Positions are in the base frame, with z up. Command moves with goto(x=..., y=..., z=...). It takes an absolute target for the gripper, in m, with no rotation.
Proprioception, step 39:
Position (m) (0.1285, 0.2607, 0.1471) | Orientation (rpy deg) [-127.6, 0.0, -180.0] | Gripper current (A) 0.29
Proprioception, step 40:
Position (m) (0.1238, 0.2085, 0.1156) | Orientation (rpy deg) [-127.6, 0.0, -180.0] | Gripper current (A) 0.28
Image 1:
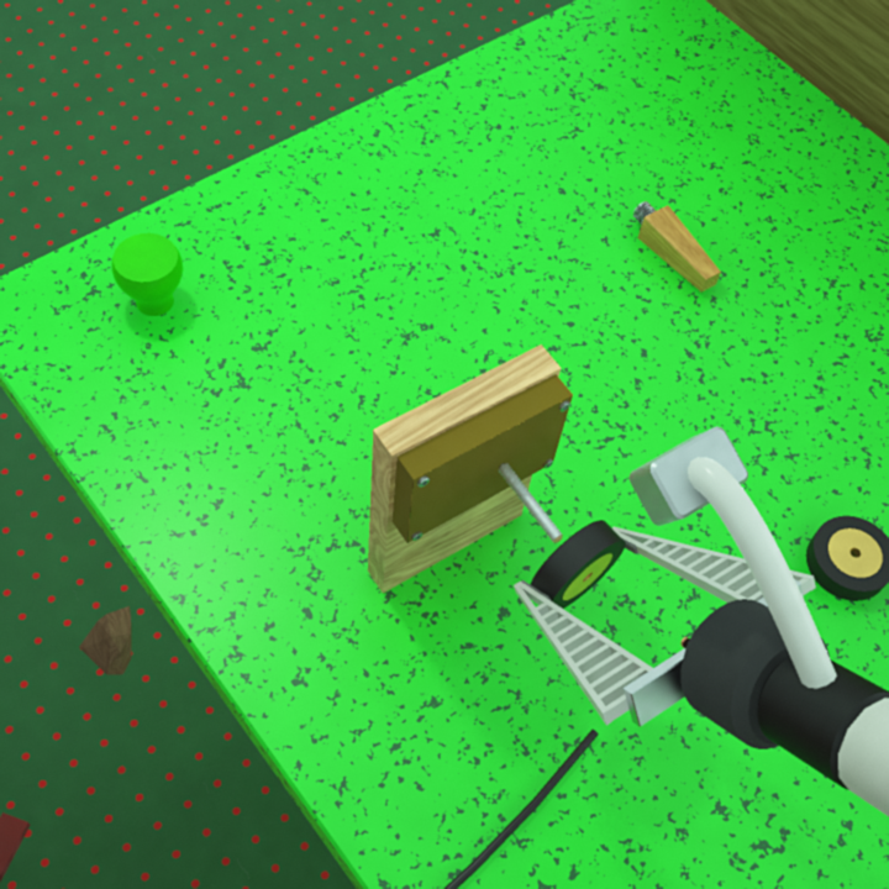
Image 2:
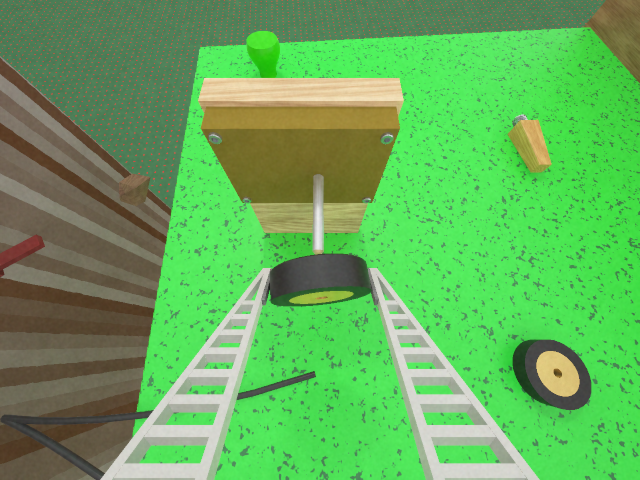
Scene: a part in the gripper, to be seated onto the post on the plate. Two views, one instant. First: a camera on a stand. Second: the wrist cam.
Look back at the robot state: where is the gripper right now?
(0.1238, 0.2085, 0.1156)
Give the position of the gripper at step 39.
(0.1285, 0.2607, 0.1471)
